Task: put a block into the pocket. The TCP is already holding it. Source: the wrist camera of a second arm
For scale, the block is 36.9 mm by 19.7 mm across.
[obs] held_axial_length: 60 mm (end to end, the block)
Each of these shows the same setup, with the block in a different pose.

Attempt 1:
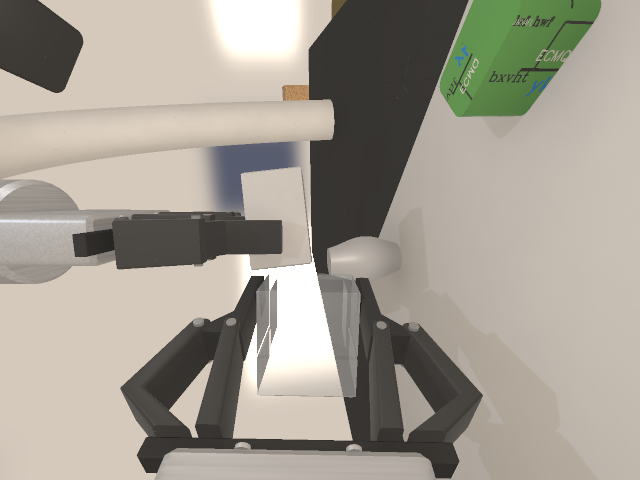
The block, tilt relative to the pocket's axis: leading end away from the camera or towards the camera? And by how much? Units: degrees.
11° towards
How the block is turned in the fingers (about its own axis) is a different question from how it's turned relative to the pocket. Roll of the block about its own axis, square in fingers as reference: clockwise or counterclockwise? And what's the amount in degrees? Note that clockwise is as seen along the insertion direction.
1° counterclockwise
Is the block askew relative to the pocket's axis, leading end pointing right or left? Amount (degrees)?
7° right
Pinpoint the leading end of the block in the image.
(283, 266)

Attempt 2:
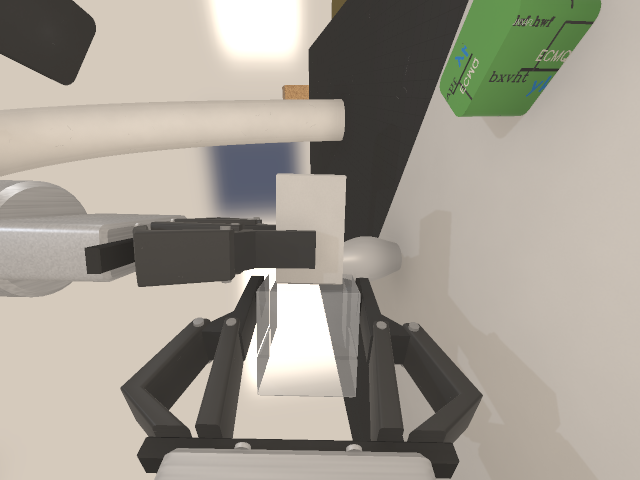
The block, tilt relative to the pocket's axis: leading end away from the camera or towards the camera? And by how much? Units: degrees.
0°
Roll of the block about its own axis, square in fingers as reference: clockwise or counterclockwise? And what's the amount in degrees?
0°
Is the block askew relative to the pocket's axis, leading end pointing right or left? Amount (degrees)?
0°
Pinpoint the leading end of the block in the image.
(309, 279)

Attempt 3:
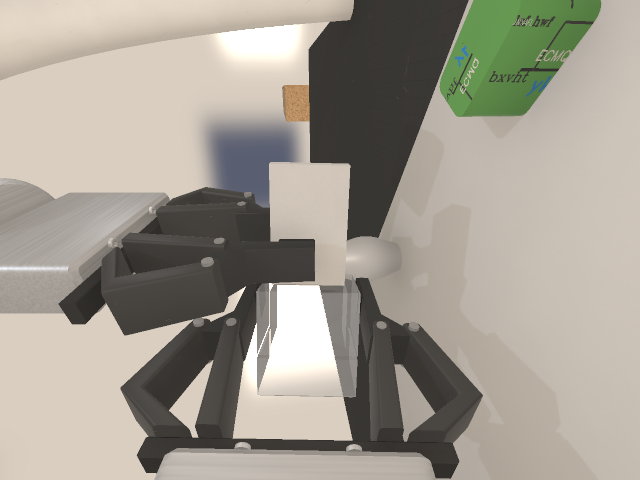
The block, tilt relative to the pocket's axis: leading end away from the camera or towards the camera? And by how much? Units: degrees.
6° away
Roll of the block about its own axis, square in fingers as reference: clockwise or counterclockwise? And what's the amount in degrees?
0°
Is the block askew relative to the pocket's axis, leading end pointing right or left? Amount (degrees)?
0°
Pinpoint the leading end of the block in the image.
(308, 278)

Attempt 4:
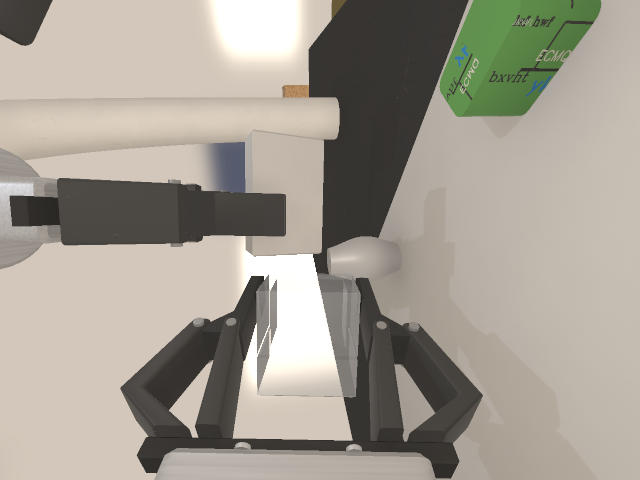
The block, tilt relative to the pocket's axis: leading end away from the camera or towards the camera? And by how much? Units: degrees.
2° towards
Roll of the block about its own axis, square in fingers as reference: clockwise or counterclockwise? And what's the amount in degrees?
24° counterclockwise
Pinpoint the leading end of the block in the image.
(283, 252)
